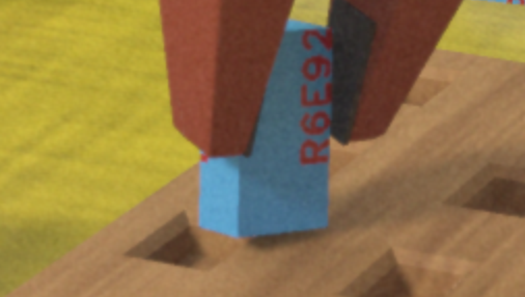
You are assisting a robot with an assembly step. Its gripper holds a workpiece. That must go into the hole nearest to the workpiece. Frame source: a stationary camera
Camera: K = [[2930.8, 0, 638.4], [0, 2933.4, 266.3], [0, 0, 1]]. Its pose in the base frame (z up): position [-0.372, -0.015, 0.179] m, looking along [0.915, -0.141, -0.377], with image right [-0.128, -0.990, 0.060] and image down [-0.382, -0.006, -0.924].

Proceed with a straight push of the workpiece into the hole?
Not yet. Swing the workpiece's rear end 10° nearer to the camera, pivoting on its lower end. Turn it 29° anticlockwise, as seen from its rear end. Move the workpiece 10 mm to the left and 1 mm nearer to the camera. Then slide it straight in.

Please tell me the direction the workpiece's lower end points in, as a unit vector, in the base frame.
[-0.18, 0.01, -0.98]

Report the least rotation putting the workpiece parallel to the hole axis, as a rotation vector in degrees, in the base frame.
[-1, -10, 0]

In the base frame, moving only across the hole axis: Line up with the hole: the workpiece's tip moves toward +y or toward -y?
+y

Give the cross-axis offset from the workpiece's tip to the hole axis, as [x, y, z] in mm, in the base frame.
[-0.9, 10.3, 0.0]
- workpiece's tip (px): (263, 227)
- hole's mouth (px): (196, 239)
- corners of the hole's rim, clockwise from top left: (137, 253), (190, 214), (254, 226), (203, 265)
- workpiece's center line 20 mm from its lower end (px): (266, 99)
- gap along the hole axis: 2 mm
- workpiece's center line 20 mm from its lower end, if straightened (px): (265, 105)
